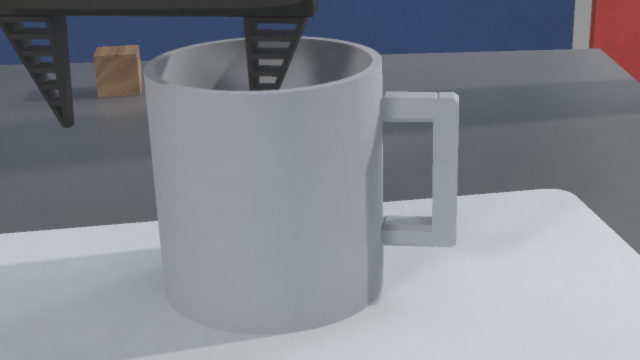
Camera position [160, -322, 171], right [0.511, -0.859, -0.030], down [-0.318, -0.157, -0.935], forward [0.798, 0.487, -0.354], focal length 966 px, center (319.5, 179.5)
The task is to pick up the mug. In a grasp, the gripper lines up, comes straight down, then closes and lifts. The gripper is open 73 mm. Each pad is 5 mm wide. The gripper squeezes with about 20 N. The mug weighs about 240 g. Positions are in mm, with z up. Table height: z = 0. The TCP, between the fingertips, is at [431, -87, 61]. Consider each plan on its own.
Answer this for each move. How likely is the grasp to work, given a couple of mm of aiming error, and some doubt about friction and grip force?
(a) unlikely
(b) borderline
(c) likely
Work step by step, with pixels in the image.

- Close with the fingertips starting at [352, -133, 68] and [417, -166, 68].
Open fingertips: [107, 198] and [320, 149]
Their height above the table: 68 mm
Way in: clear.
Between the pads: nothing. They close 2 mm to the side of it.
Answer: a

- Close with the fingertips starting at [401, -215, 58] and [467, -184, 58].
Open fingertips: [436, 223] and [434, 143]
Their height above the table: 58 mm
Way in: a finger hits the mug at [441, 94].
Answer: a

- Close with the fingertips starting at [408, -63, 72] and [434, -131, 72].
Open fingertips: [70, 109] and [261, 113]
Their height above the table: 72 mm
Way in: clear.
The fingers overlap it by 16 mm from their tips.
Width at the pads: 5 mm
Once gripped, the pads press on it head-on.
Weight: about 240 g
Center of mass: [285, 193], 47 mm horizontally from the middle of where it's gripped
The pads can hold that.
Answer: c

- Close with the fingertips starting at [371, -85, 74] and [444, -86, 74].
Open fingertips: [36, 141] and [178, 87]
Their height above the table: 74 mm
Way in: a finger hits the mug at [171, 52].
Answer: a

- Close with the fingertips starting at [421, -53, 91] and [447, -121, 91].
Open fingertips: [69, 49] and [255, 51]
Their height above the table: 91 mm
Way in: clear.
Between the pads: nothing. They close 3 mm short of it.
Answer: a
